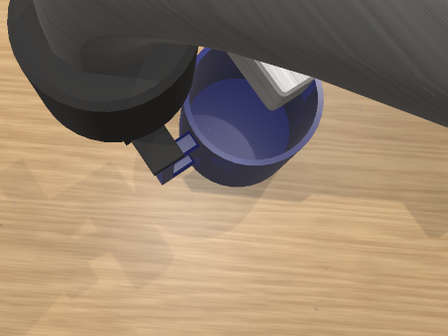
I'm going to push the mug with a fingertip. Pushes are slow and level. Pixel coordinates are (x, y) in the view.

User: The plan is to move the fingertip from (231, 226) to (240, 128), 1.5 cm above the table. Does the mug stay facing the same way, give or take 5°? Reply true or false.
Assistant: false
